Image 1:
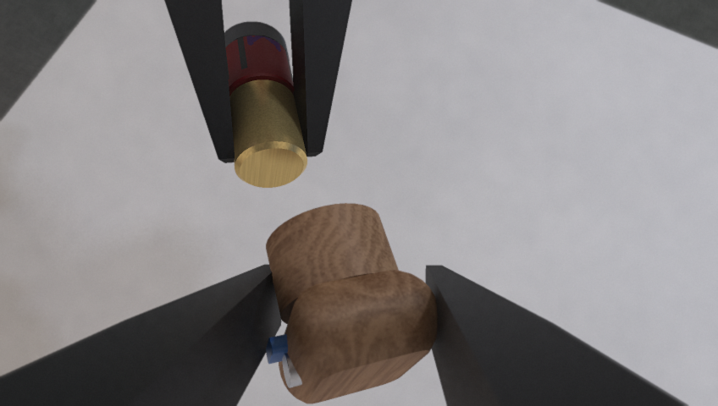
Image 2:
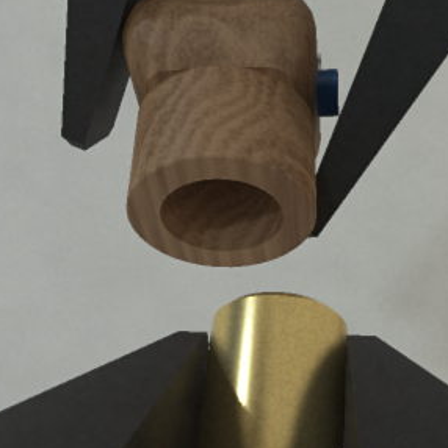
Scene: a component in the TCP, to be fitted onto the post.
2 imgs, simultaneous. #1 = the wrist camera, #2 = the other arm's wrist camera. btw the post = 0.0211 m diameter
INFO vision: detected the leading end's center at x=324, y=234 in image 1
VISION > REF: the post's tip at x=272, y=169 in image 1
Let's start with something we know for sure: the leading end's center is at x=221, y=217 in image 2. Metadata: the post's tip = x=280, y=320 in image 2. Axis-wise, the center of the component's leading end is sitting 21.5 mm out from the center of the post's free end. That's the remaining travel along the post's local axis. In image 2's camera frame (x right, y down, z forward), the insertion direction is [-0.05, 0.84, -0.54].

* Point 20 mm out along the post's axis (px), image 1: x=281, y=227
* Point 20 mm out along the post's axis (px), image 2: x=289, y=215
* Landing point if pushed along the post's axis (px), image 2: x=207, y=327
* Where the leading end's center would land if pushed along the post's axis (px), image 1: x=311, y=174
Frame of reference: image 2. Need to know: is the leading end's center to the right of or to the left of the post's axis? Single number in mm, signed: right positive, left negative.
-11.4
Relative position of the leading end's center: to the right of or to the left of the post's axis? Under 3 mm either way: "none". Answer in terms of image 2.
Left
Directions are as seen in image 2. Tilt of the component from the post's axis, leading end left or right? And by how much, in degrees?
4 deg right
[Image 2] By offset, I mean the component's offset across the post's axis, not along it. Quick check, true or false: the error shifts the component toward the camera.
False
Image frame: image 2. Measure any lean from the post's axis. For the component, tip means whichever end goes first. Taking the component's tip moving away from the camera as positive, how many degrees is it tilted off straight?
-2°
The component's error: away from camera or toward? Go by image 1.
Away from the camera.
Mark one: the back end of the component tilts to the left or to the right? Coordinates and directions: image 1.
right
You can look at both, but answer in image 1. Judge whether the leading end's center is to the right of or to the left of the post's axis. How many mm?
10.9 mm right
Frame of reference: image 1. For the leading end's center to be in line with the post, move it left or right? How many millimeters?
10.9 mm left
